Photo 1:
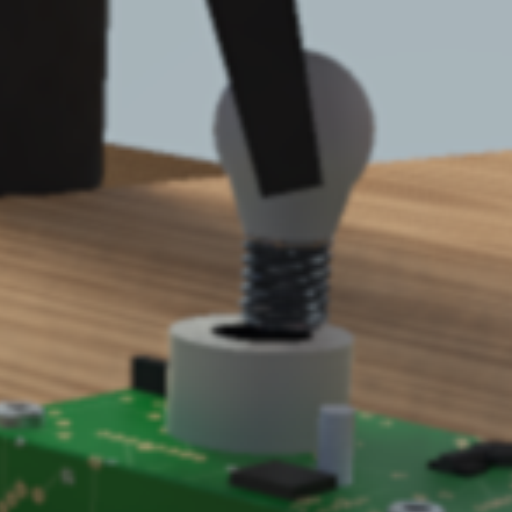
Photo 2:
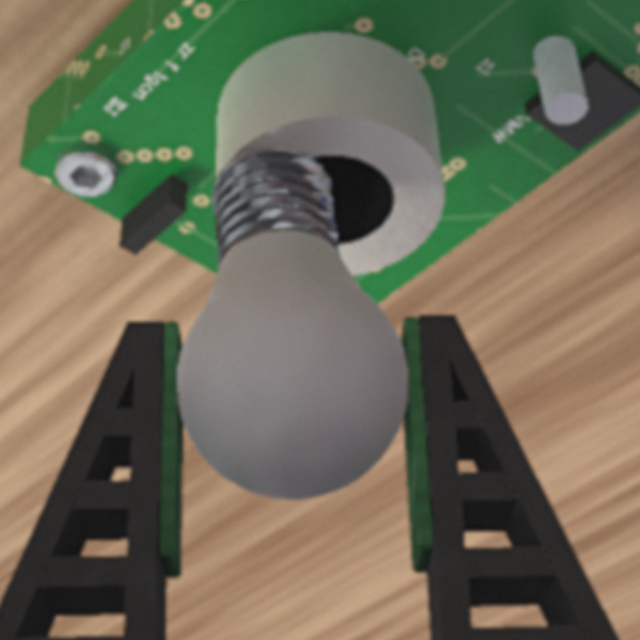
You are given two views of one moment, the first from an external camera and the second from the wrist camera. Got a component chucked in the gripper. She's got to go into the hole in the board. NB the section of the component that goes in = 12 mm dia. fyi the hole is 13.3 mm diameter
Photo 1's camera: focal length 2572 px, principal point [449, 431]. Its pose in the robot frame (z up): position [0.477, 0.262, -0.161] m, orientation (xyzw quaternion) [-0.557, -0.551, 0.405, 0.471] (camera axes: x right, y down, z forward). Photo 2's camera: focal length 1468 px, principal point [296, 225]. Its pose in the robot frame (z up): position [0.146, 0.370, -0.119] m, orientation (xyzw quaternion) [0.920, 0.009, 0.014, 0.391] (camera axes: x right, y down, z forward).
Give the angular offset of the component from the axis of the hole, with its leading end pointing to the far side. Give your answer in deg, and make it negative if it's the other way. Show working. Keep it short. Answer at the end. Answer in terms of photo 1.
If it were straight, the component would be seen about 79° from end-on
It's seen about 75° from end-on
Its tail end leans 79 - 75 = 4° to the near side, so its leading end points to the far side
Answer: 4
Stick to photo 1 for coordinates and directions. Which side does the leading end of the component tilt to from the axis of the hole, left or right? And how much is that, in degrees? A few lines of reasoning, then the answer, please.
Leading end at [283, 320]
10 mm back along its center line: [287, 245]
If it were straight, that would be at [287, 244]
The difference has a component of 0.1 px right
At about 7.78 px/mm, that's 0.1 / 7.78 = 0.0 mm
Its tail end leans asin(0.0 / 10) = 0° that way
Answer: 0°
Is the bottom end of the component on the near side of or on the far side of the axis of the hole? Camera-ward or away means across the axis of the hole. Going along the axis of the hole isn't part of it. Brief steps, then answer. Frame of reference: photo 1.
Photo 1: leading end at [283, 320], hole at [262, 332]
Photo 2: leading end at [270, 186], hole at [330, 201]
Let g be the gap along the axis, d the offset away from photo 1's camera, and s the offset to the right in photo 1
s ≈ 2.7 mm
In photo 1 it looks 1.7 mm out along the axis: 0.98 g + 0.19 d = 1.7
In photo 2 it looks -5.9 mm across the axis (right is positive): -1.0 d + 0.09 s = -5.9
Solving: g = 0.5 mm, d = 6.1 mm
Answer: Far side
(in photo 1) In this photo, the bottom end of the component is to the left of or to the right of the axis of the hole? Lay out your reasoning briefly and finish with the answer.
Leading end at [283, 320], hole at [262, 332]
Gap along the axis ≈ 0.5 mm
Pushed straight in, it lands at [283, 324]
Its miss has a component of 20.7 px right
Scale that way ≈ 7.79 px/mm
Offset = 20.7 / 7.79 = 2.7 mm
Answer: Right
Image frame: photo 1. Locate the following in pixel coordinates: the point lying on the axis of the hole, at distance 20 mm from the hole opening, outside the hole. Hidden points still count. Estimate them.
[270, 177]
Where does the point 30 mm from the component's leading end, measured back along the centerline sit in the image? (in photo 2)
[297, 427]
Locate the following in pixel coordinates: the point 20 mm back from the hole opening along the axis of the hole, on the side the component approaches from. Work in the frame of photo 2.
[337, 353]
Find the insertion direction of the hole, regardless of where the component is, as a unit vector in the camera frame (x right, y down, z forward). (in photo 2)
[-0.02, -0.72, 0.69]
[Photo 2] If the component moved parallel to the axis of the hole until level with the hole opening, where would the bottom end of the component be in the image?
[270, 182]
